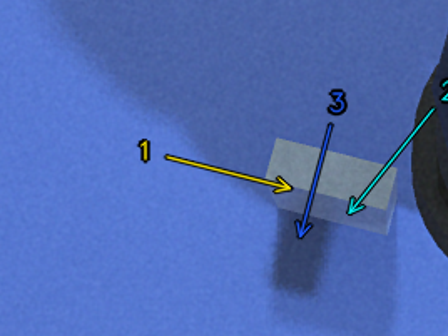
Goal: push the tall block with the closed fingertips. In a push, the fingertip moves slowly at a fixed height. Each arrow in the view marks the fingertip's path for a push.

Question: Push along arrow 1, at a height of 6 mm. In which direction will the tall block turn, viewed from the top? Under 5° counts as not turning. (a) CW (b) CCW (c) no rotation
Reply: c

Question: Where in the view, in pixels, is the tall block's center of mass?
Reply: [334, 188]

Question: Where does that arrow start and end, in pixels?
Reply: From [166, 156] to [289, 188]
